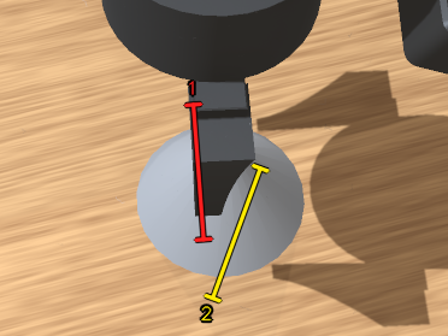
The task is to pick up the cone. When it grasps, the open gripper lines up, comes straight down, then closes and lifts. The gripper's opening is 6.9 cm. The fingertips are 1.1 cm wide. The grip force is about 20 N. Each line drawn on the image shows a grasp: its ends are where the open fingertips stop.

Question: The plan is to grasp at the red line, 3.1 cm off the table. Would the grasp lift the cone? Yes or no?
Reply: No
